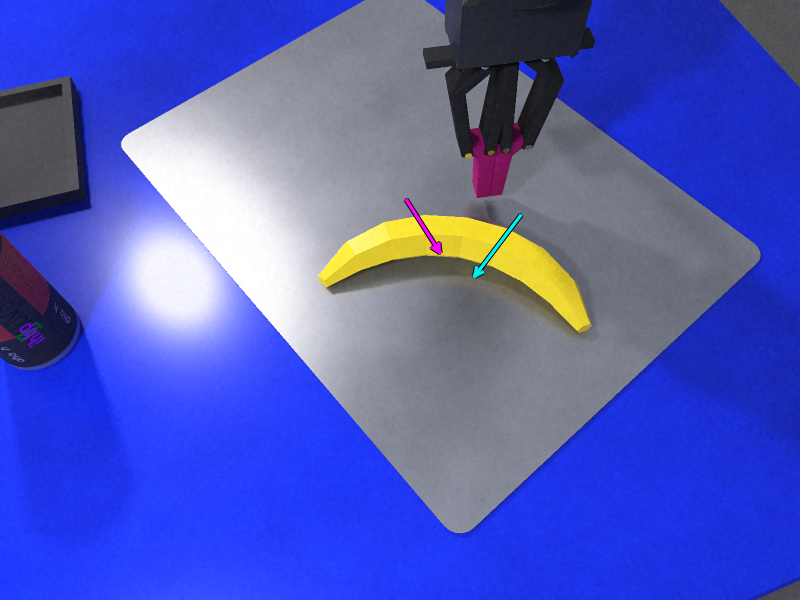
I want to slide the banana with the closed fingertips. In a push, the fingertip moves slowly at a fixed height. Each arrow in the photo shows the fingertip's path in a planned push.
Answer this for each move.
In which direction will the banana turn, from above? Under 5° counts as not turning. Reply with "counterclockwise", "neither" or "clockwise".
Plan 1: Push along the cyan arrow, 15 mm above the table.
clockwise
